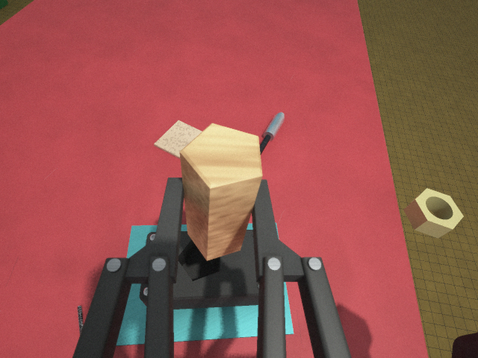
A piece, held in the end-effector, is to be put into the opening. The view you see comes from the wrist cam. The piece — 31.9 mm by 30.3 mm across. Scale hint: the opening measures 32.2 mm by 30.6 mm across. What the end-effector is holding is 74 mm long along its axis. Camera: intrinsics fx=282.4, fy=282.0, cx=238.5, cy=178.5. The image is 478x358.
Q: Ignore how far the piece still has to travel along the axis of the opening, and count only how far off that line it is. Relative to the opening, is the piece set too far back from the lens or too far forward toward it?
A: Too far forward toward the lens, 1.7 mm.
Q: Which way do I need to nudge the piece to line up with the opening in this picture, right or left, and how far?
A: Left, 9.9 mm
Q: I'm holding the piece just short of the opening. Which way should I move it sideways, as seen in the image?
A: Left.
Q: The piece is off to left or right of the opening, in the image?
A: Right
